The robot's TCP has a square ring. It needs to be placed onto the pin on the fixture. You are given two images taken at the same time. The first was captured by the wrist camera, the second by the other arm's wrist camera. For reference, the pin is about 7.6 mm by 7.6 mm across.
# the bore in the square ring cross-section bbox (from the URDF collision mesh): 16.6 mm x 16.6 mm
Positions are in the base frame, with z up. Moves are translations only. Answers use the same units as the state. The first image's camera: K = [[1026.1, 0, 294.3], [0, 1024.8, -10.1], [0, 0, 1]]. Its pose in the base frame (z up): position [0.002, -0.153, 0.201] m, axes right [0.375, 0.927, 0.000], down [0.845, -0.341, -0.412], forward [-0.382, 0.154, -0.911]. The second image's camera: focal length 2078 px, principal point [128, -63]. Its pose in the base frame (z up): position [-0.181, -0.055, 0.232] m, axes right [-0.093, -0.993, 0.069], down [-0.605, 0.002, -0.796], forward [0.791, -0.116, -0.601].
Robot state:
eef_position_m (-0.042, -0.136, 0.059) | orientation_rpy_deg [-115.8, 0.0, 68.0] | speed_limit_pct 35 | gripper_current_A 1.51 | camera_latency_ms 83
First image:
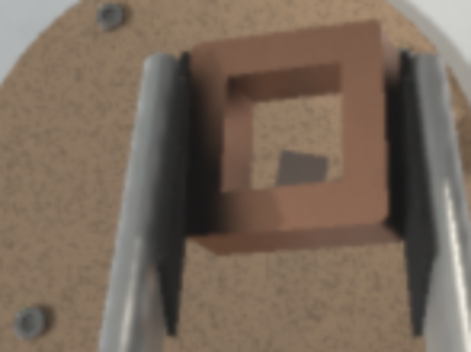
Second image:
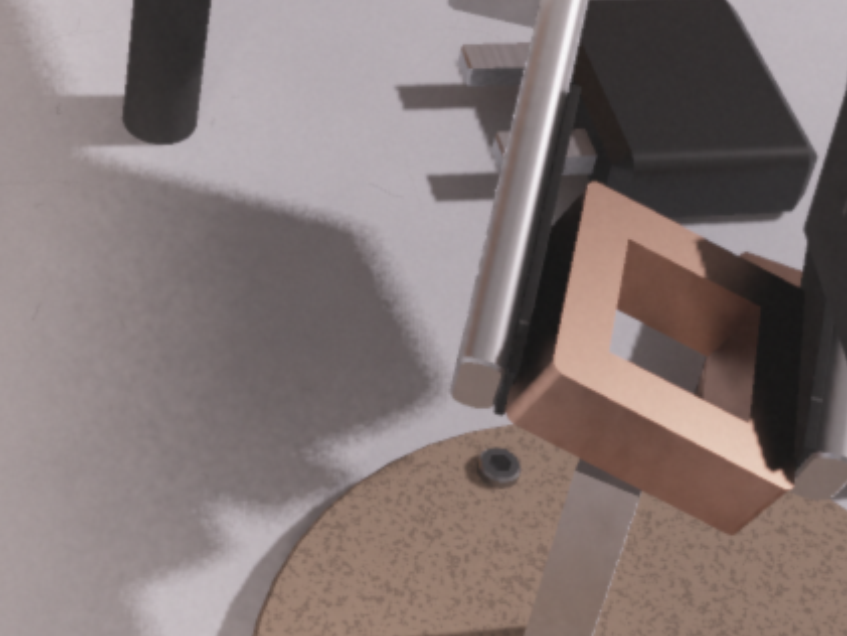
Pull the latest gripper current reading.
1.51 A
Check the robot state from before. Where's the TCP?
(-0.042, -0.136, 0.059)
